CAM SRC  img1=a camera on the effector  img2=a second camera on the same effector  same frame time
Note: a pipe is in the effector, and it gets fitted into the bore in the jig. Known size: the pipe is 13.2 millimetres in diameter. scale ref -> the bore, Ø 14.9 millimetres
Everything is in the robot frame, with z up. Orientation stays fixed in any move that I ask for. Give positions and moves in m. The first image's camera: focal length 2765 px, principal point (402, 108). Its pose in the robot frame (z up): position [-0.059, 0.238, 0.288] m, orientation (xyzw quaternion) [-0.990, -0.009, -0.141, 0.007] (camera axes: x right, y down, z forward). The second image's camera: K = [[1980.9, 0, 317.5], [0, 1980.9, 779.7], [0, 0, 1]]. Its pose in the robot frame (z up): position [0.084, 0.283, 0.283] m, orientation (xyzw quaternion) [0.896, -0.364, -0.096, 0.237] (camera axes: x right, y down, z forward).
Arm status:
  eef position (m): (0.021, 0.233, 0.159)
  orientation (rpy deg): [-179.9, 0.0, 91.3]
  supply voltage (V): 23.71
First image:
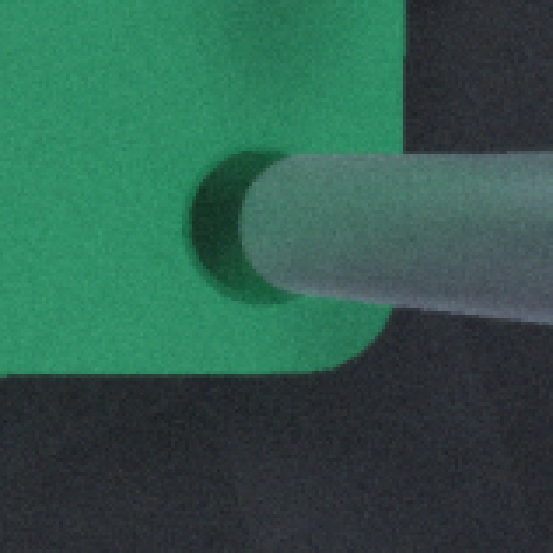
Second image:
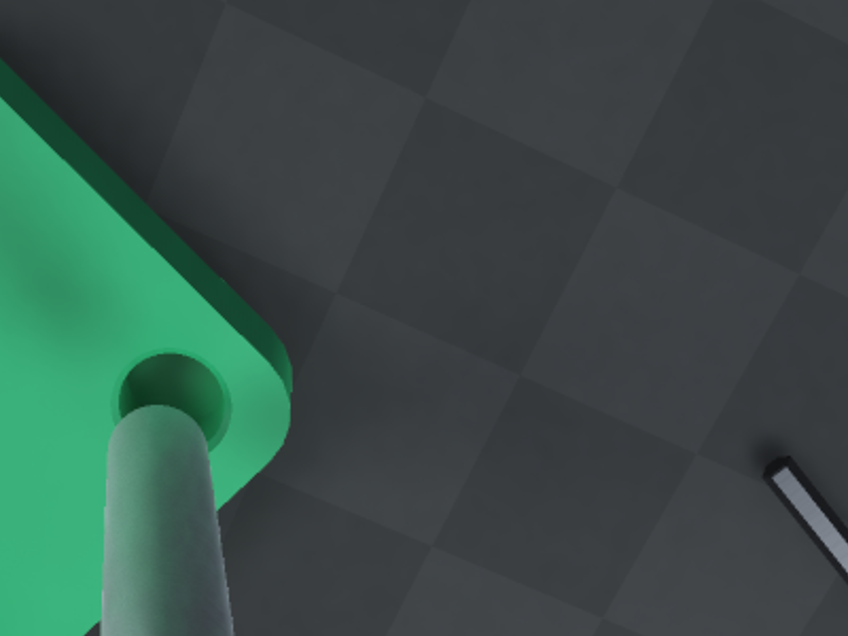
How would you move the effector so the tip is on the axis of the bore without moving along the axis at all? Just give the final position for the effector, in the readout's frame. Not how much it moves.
(0.021, 0.233, 0.159)

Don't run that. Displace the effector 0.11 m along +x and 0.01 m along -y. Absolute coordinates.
(0.131, 0.223, 0.159)
